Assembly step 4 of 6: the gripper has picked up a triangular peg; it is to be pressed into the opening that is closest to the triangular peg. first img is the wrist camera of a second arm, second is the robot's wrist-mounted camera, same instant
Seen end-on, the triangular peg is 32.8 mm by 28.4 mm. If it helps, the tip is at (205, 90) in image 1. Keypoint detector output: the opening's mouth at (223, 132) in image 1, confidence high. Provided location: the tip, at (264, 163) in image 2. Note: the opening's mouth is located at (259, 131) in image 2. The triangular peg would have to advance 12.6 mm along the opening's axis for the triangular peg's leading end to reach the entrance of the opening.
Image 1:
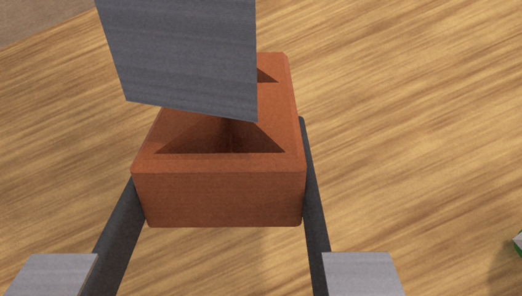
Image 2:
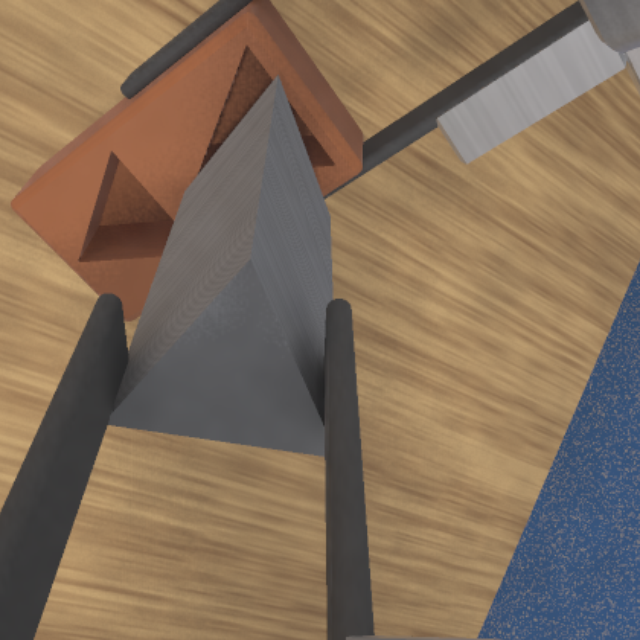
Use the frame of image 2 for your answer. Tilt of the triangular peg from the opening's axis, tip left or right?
Left
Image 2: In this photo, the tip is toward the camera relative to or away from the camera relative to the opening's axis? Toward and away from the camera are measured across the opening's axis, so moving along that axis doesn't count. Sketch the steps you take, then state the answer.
Image 2: tip at (264, 163), opening at (259, 131)
Image 1: tip at (205, 90), opening at (223, 132)
Let g be the gap along the axis, d the offset away from image 2's camera, and s the offset to the right in image 2
s ≈ 2.9 mm
In image 2 it looks 5.9 mm out along the axis: 0.37 g + 0.93 d - 0.02 s = 5.9
In image 1 it looks 10.6 mm out along the axis: 0.84 g + 0.48 d - 0.25 s = 10.6
Solving: g = 12.7 mm, d = 1.3 mm
=> Away
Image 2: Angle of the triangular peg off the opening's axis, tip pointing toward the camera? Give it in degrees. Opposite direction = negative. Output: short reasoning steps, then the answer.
If it were straight, the triangular peg would be seen about 24° from end-on
It's seen about 20° from end-on
Its tail end leans 24 - 20 = 4° toward the camera, so its tip points away from the camera
=> -4
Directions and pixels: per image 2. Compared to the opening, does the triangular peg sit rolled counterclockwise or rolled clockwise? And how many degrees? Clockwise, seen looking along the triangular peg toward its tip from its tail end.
Clockwise, 16°
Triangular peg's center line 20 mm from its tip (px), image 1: (194, 6)
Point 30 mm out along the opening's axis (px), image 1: (211, 16)
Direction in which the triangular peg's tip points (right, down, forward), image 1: [0.01, 0.77, 0.64]
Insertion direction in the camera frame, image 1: [0.01, 0.81, 0.59]
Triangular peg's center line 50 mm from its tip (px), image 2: (248, 270)
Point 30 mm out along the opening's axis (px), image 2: (242, 187)
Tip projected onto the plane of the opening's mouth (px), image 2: (270, 141)
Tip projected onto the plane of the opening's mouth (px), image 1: (211, 133)
